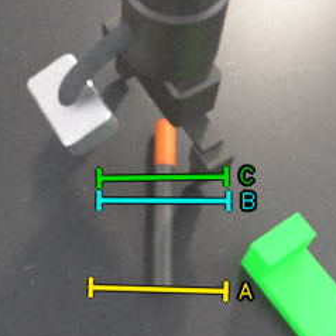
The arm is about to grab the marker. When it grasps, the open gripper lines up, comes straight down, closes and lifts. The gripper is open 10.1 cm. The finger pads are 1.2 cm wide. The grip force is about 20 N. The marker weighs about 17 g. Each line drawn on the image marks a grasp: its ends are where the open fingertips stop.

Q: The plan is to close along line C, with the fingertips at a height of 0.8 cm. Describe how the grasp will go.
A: It's held firmly, and lifts cleanly.
